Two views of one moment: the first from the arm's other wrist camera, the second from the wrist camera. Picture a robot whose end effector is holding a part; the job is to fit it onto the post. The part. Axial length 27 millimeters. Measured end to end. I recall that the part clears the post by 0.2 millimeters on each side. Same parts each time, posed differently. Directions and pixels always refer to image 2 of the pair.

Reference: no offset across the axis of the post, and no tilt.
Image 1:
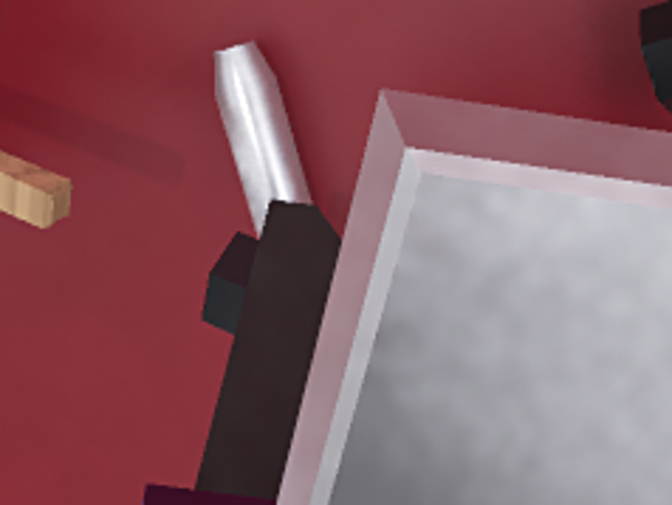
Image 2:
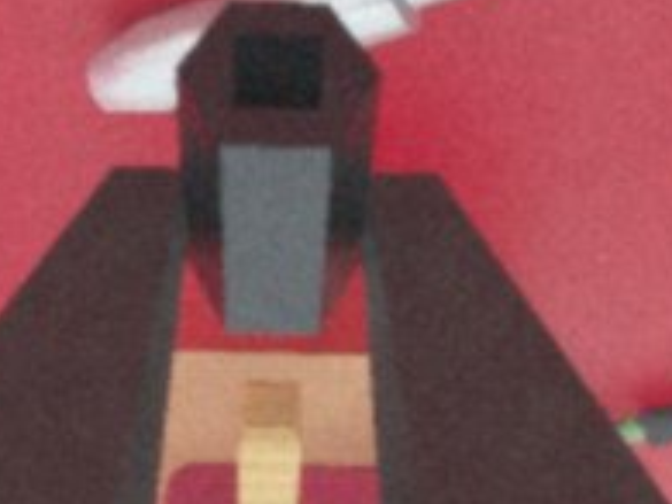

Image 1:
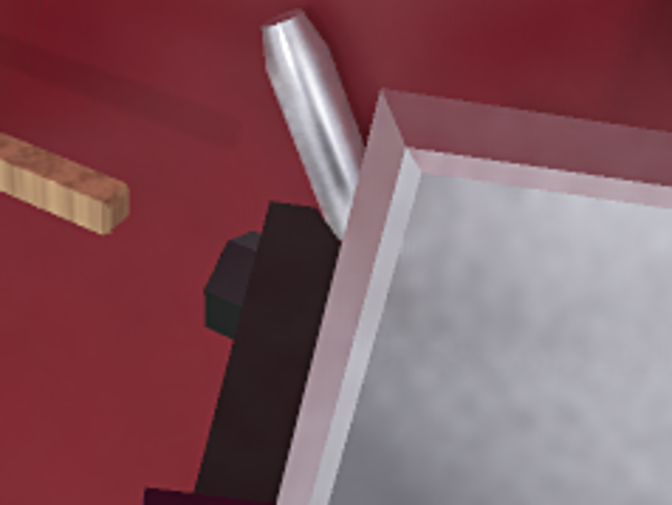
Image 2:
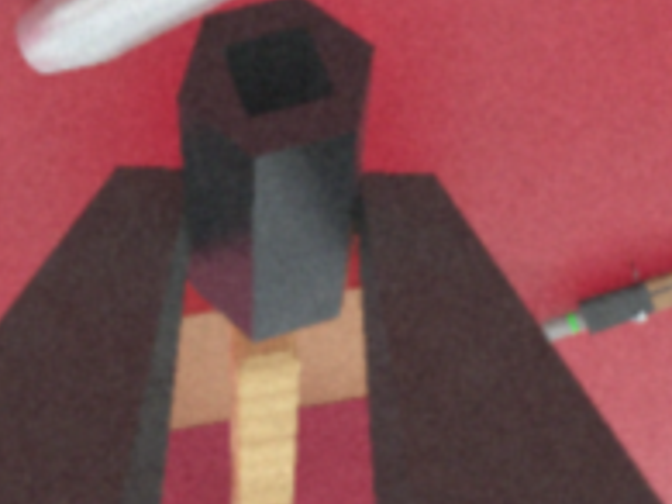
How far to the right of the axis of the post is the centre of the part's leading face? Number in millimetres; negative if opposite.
0.8

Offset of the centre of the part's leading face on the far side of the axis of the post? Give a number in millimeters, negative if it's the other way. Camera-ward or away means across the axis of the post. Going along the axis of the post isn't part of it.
-3.8

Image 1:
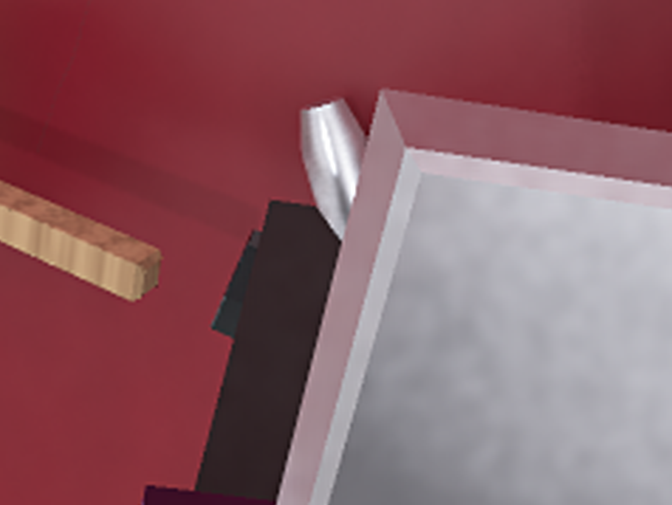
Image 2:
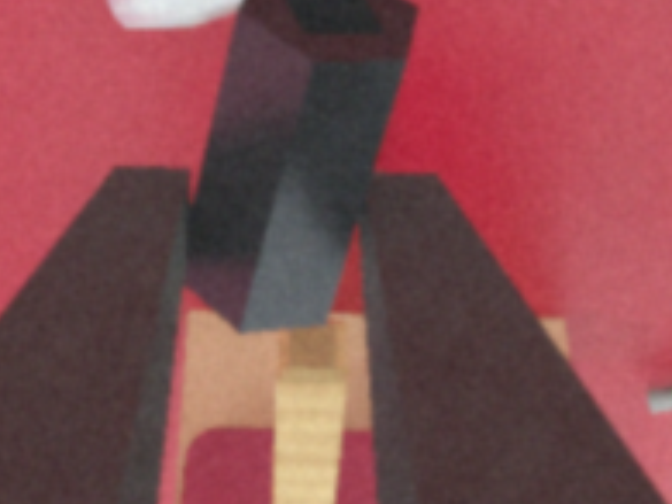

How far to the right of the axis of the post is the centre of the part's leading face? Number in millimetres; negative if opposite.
-5.0

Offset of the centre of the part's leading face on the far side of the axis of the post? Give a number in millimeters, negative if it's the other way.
0.5

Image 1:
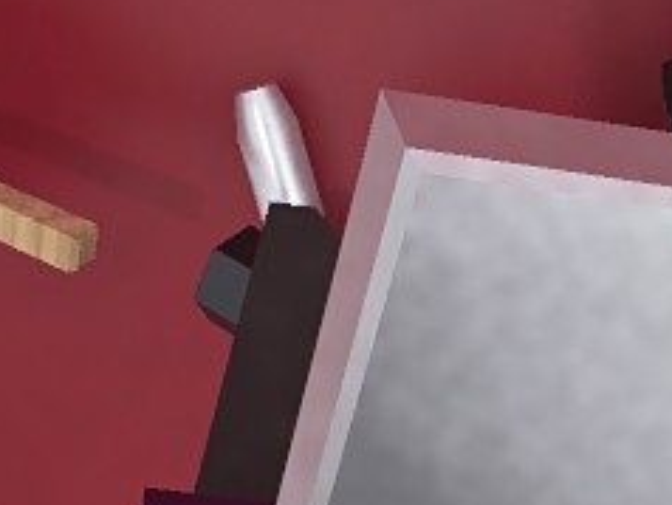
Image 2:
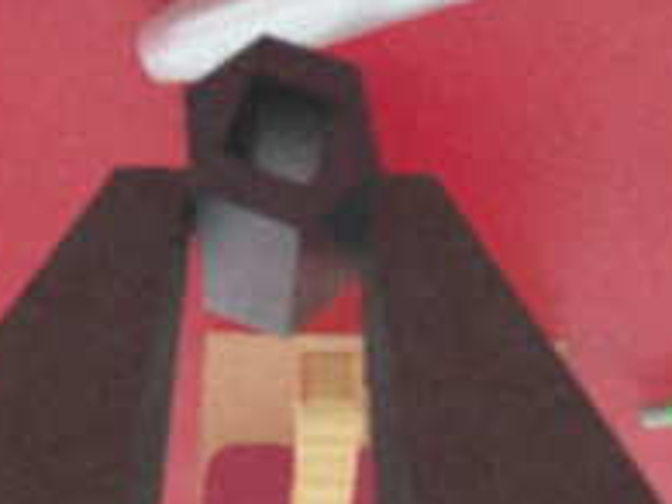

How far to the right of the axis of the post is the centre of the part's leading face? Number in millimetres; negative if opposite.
-6.2

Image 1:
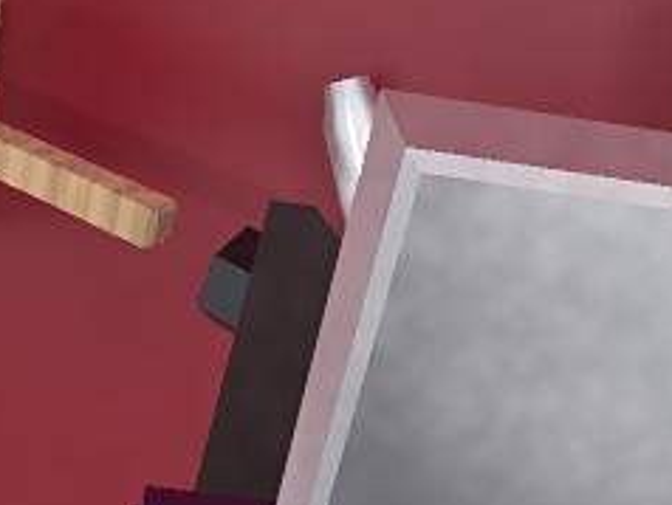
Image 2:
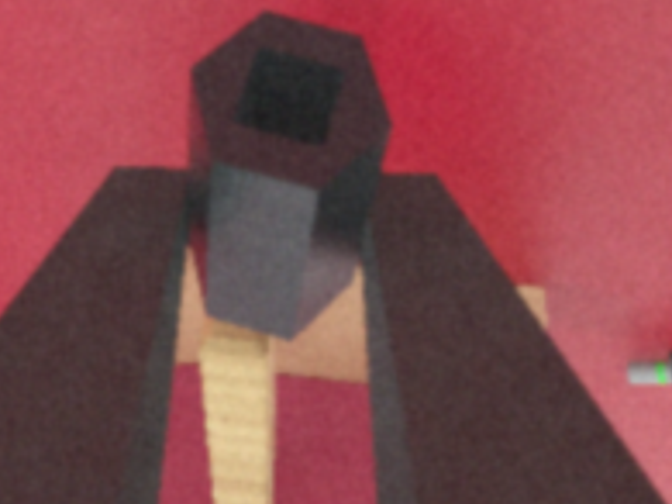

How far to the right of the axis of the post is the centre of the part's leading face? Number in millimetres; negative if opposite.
3.0

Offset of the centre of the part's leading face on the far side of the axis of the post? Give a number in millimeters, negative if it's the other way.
0.4

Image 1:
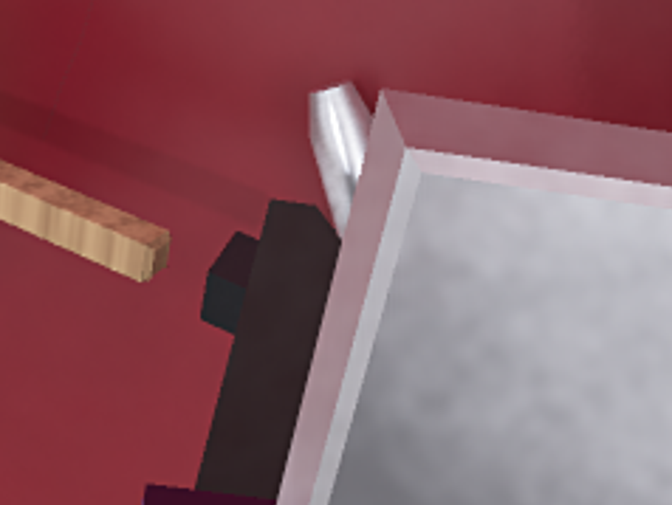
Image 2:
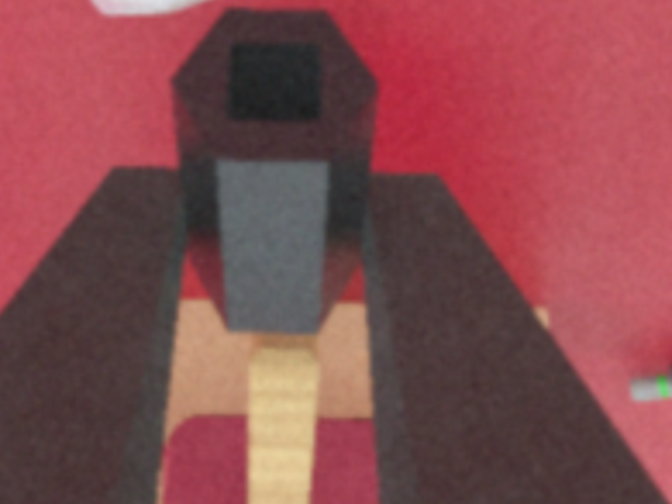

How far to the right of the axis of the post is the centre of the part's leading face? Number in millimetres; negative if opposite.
-1.1

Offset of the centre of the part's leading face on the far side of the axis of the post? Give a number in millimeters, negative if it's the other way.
0.7
